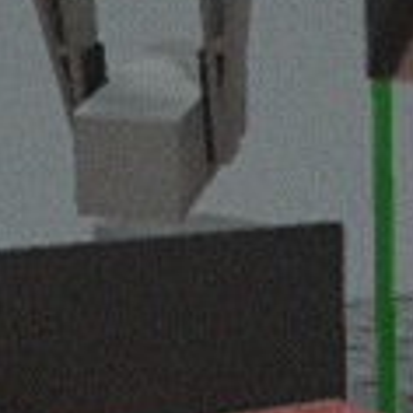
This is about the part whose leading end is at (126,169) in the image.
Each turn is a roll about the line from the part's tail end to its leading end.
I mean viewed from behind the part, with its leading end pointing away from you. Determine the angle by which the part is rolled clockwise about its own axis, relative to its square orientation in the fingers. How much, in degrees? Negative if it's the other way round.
-4.7
